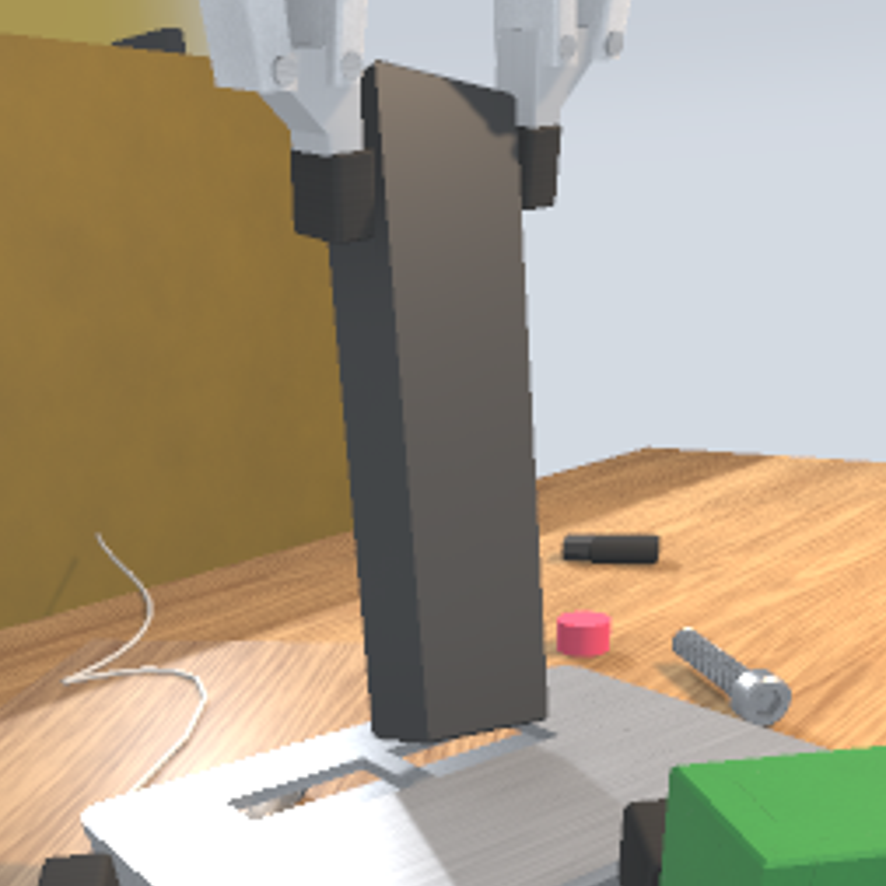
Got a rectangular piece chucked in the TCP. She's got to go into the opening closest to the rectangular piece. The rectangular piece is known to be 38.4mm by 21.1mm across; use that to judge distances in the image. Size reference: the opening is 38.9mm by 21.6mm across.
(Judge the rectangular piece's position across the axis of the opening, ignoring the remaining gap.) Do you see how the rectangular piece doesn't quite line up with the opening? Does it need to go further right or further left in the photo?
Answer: It needs to go further right.

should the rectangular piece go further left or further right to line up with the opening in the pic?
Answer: further right

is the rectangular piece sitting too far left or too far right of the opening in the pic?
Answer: too far left

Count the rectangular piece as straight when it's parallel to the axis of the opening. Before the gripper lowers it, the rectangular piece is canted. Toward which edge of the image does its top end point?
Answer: Left

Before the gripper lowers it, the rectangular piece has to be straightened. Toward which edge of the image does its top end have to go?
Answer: Right

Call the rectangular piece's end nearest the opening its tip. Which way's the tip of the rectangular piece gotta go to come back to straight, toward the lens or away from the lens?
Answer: Away

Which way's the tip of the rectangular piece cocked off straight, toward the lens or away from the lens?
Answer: Toward
